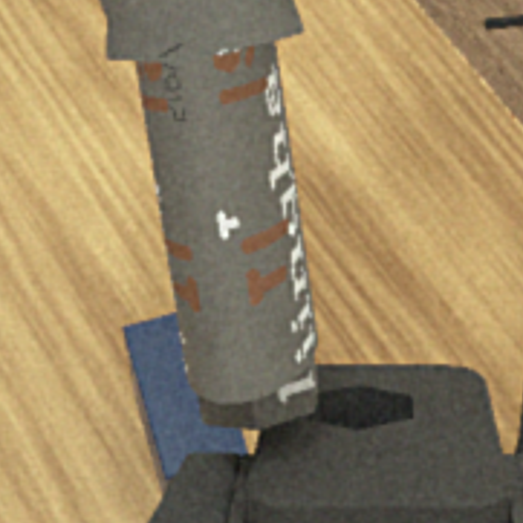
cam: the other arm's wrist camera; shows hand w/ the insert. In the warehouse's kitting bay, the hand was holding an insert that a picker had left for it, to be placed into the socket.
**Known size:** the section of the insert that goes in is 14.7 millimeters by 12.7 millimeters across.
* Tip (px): [262, 407]
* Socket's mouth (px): [357, 406]
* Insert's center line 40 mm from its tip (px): [207, 54]
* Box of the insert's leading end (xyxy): [206, 386, 316, 430]
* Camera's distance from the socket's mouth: 16.1 cm
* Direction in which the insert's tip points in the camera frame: [0.12, 0.97, 0.22]
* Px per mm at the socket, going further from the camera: 3.0
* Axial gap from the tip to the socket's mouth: 2.7 mm
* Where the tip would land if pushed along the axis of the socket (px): [262, 429]
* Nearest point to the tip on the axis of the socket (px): [357, 385]

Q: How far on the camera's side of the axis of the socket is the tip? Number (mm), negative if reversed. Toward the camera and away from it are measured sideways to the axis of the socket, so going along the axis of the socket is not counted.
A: 6.7

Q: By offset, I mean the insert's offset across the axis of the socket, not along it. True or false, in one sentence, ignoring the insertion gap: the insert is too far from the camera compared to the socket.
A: False, it is not too far from the camera.

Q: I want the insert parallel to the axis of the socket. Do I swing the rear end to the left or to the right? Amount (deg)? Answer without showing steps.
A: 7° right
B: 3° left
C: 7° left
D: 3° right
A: A

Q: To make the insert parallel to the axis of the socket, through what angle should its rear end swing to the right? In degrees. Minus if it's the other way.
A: 7

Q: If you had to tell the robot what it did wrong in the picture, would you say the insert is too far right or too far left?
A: I'd say it's too far left.

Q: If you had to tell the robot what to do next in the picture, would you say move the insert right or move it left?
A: I'd say move it right.
